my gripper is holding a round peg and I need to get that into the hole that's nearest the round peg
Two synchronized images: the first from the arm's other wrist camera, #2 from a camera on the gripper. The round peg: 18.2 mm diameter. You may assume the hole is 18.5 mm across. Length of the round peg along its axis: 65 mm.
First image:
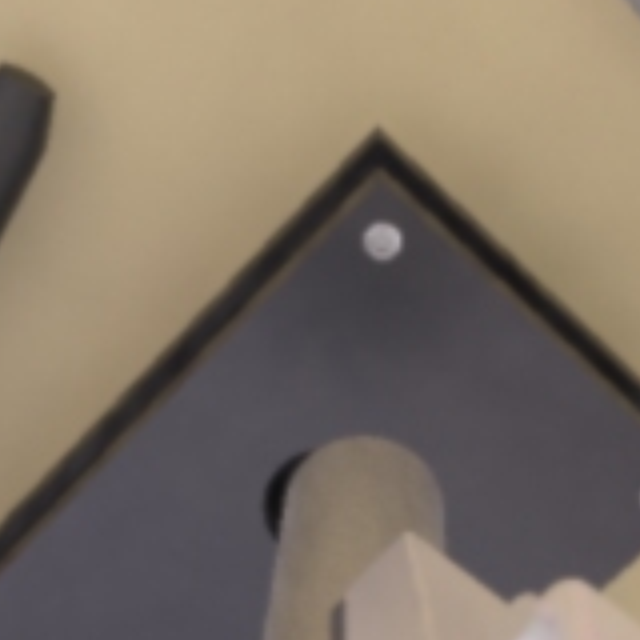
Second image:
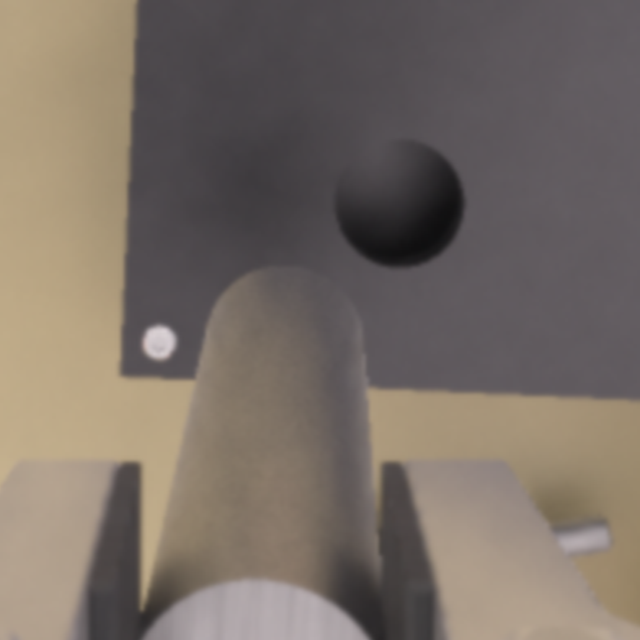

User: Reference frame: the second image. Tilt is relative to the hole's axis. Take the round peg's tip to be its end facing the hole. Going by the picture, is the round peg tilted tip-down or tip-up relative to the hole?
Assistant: tip-up
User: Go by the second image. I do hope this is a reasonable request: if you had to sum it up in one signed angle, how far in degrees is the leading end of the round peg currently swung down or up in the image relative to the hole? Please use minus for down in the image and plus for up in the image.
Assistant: +5°
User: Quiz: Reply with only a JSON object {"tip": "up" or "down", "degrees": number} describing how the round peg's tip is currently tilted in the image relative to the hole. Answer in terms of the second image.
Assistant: {"tip": "up", "degrees": 5}
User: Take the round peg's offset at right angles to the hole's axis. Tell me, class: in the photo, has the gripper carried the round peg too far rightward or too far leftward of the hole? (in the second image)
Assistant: It has carried it too far leftward.
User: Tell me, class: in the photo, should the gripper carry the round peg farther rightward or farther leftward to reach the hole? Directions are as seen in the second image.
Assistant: It should carry it farther rightward.
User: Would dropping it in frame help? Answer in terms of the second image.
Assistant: No
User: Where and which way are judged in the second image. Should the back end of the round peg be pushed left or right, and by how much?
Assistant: Right, 3°
